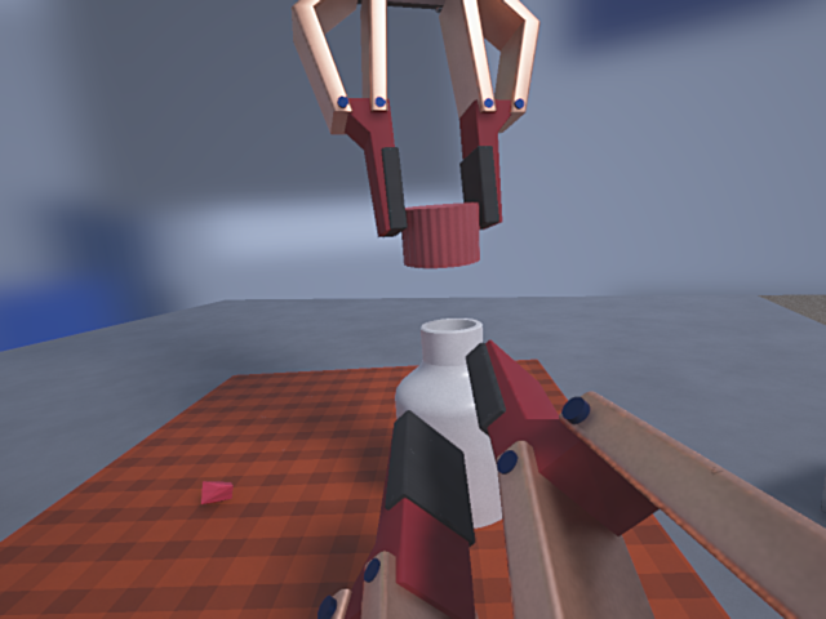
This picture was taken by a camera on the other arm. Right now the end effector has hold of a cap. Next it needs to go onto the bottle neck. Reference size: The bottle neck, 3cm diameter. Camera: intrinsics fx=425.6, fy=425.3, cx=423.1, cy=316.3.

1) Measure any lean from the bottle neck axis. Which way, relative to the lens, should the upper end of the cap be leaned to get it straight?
Away from the lens
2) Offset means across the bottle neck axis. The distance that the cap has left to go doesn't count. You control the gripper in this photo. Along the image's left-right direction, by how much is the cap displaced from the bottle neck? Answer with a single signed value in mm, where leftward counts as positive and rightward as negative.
+2.7 mm
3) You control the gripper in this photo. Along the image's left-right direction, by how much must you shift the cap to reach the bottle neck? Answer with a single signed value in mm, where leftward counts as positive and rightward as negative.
-2.7 mm
